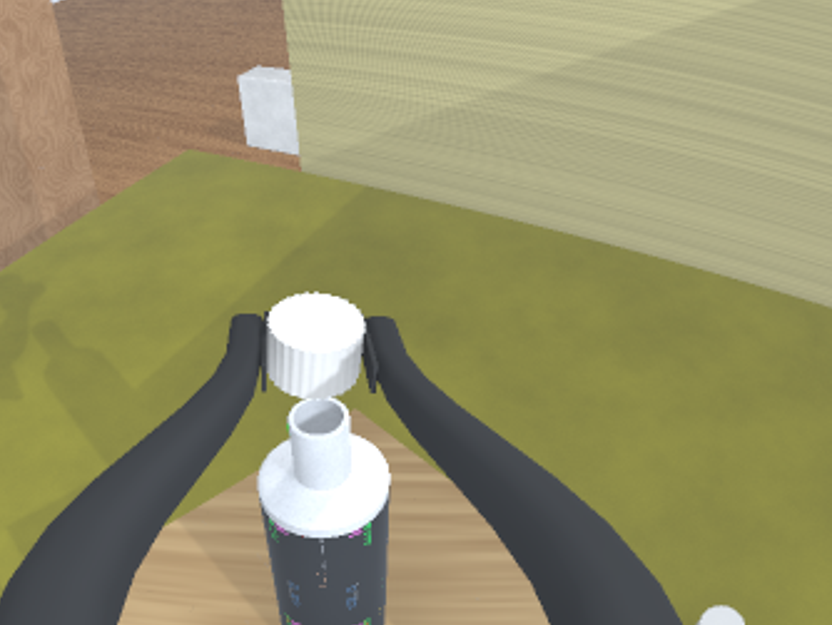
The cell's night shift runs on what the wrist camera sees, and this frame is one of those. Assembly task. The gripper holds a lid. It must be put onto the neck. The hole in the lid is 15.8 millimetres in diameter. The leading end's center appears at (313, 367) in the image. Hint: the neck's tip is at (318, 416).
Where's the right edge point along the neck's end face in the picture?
(349, 413)
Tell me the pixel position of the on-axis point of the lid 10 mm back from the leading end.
(315, 329)
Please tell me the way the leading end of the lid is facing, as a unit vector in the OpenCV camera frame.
[0.02, 0.82, 0.58]
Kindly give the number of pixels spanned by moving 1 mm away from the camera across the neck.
3.1
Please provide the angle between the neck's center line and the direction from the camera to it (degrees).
45°
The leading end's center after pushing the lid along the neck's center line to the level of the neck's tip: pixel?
(318, 430)
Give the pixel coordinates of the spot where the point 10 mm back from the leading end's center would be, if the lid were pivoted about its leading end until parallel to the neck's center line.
(309, 329)
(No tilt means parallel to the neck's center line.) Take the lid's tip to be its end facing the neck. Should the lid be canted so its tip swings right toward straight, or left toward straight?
Right
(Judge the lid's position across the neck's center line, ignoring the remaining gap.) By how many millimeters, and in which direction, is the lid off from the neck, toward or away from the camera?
4.4 mm toward the camera
